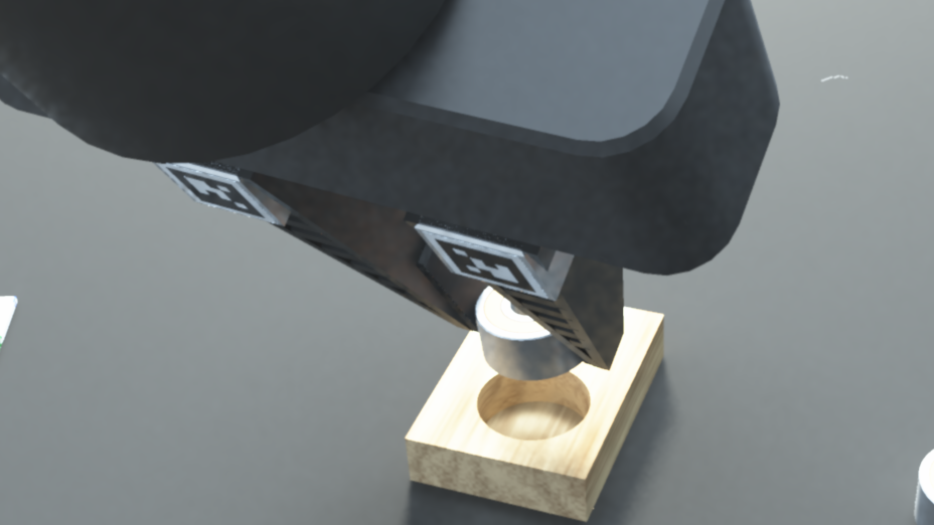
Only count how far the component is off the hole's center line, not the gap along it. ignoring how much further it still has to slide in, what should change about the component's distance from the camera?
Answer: make it closer

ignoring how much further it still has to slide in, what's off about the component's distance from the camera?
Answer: it's too far

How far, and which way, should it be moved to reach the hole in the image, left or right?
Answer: 1.6 mm left

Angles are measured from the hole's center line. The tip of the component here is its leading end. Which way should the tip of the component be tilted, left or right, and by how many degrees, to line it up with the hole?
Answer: Left, 5 degrees

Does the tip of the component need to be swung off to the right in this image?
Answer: No.

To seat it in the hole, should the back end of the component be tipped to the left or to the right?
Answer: right
